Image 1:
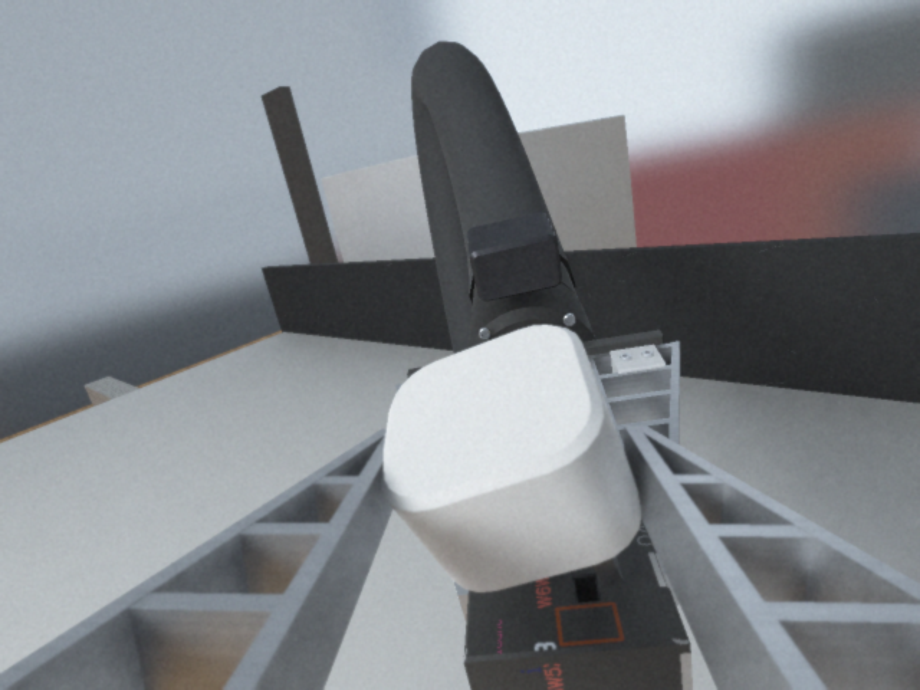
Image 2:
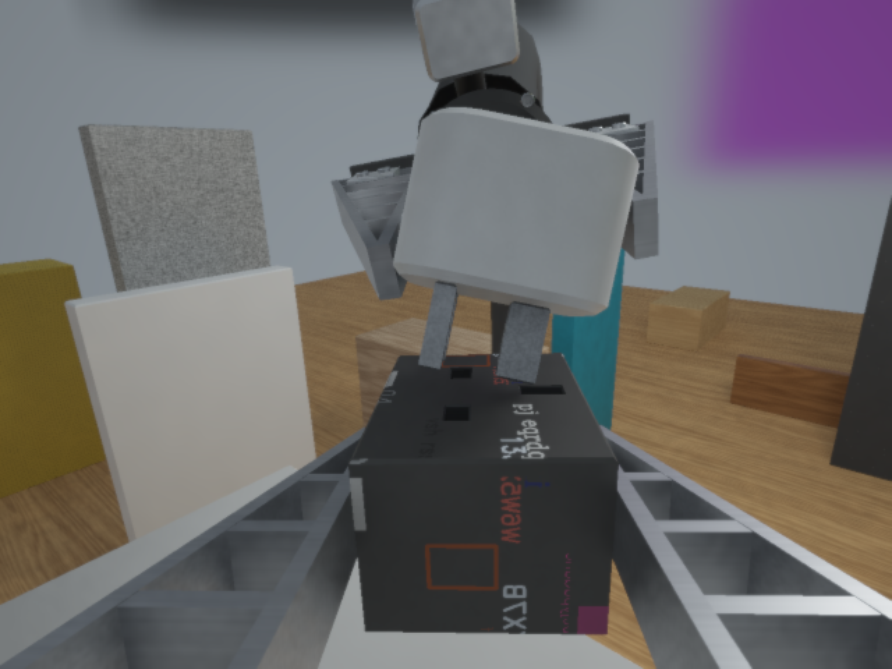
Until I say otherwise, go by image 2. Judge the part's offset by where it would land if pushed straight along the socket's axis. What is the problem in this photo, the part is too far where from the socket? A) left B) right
A

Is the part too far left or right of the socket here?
left

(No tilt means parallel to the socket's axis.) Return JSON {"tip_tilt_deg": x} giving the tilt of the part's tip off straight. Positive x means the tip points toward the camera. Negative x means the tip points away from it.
{"tip_tilt_deg": 15}

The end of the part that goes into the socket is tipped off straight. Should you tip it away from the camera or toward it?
away

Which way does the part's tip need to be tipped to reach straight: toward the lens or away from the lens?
Away from the lens, by 15°.

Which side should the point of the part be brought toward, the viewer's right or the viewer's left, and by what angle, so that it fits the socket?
The viewer's right, 13°
